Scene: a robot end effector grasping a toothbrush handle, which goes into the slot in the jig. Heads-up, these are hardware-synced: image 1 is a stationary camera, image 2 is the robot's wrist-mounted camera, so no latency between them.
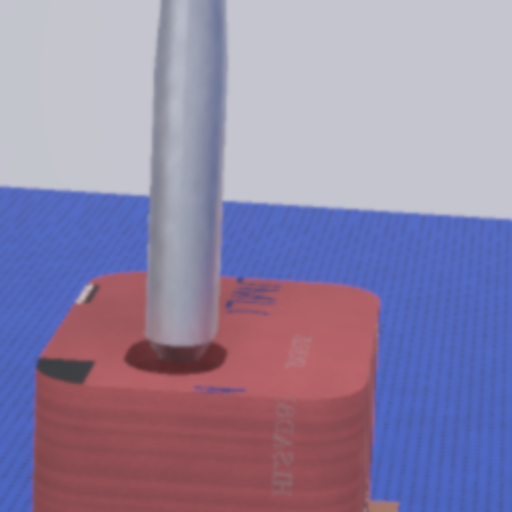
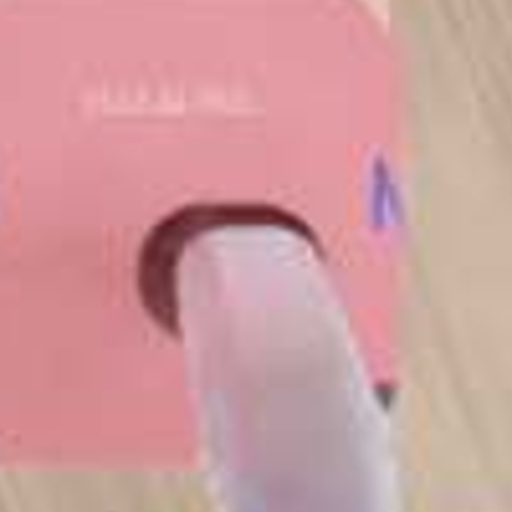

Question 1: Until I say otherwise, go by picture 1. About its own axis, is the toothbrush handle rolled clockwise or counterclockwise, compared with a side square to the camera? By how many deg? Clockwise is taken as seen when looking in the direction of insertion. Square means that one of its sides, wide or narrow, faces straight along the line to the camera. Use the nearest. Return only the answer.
Clockwise, 7 degrees
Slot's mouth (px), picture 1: (176, 355)
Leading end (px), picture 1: (180, 353)
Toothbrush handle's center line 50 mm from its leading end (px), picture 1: (191, 64)
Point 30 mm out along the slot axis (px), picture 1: (182, 184)
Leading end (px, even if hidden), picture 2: (246, 268)
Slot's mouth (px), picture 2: (231, 274)
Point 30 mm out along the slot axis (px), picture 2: (252, 366)
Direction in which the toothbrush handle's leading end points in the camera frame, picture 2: [-0.01, -0.10, 0.99]
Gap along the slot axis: 1 mm
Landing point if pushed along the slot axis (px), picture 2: (245, 266)
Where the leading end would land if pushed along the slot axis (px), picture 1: (180, 358)
